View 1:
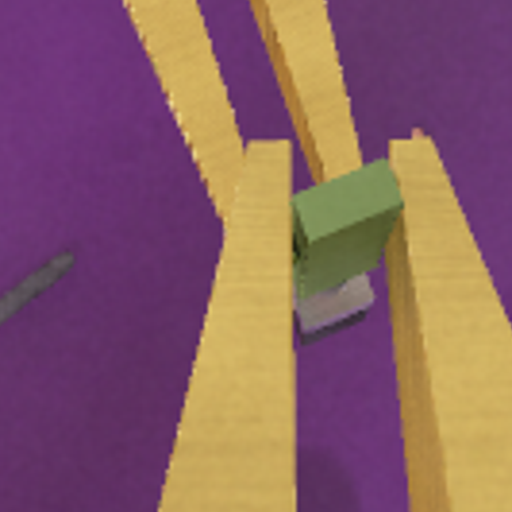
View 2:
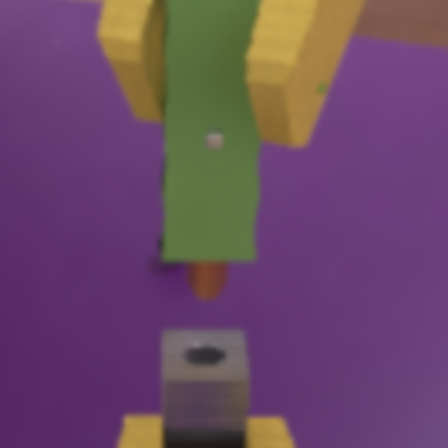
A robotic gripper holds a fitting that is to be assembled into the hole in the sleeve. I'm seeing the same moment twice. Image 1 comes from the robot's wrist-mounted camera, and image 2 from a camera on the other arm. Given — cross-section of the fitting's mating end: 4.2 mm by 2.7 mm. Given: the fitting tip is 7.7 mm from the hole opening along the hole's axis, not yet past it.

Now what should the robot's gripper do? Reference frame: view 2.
It's lined up and straight, so push it straight in.

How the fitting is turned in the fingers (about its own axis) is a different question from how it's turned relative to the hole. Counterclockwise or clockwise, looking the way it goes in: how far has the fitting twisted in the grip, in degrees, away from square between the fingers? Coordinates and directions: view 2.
counterclockwise, 20 degrees

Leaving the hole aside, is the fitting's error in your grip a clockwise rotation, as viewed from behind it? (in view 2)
No
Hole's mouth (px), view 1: (328, 280)
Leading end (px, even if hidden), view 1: (331, 271)
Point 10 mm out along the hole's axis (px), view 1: (331, 267)
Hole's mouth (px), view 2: (204, 354)
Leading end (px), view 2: (206, 295)
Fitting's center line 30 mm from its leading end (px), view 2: (215, 25)
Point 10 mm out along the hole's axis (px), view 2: (207, 278)
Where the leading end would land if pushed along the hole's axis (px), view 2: (204, 353)
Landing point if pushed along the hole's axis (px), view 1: (329, 281)
